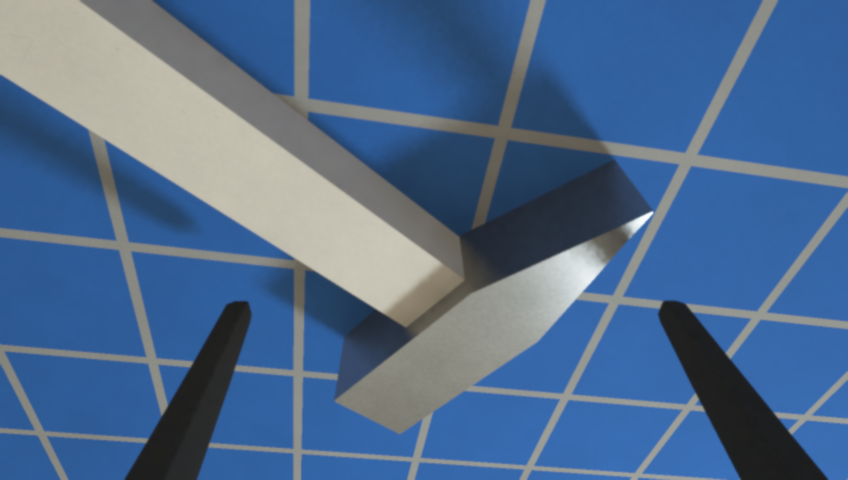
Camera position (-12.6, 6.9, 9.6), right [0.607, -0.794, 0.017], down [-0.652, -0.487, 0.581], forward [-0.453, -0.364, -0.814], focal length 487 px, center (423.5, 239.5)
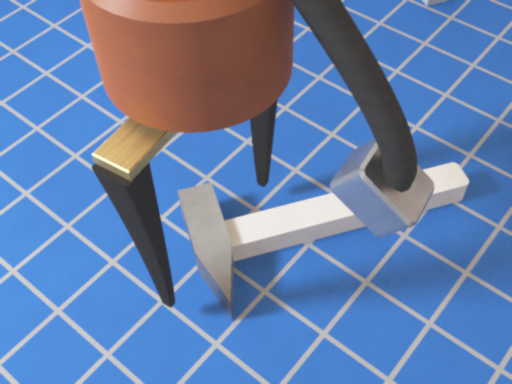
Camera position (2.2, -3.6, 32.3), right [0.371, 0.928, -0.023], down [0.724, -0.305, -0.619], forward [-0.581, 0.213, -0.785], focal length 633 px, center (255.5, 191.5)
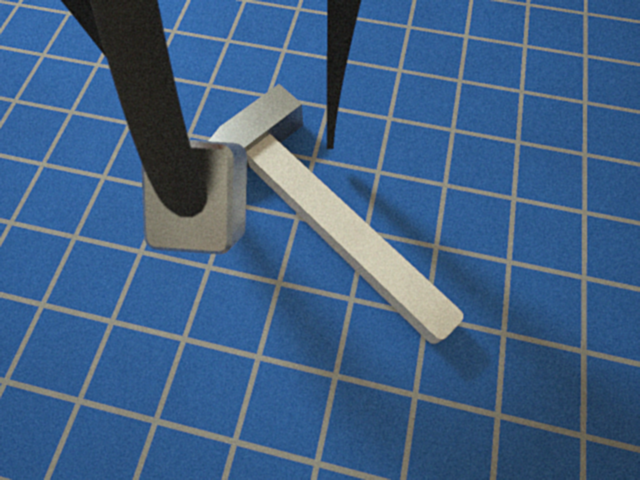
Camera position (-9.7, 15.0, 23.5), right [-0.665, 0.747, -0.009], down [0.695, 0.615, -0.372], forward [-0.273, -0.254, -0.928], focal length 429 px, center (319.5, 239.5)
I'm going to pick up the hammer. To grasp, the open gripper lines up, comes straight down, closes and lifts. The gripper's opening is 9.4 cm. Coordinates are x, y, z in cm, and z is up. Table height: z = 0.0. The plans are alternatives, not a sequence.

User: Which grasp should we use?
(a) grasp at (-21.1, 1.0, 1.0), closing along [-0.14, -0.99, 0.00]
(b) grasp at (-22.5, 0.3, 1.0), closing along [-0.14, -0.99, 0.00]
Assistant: (a)

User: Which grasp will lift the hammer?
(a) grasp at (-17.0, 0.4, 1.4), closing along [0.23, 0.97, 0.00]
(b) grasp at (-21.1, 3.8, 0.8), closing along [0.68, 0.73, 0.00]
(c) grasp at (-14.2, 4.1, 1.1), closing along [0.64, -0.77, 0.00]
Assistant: (a)

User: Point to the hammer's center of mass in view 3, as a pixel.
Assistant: (261, 144)
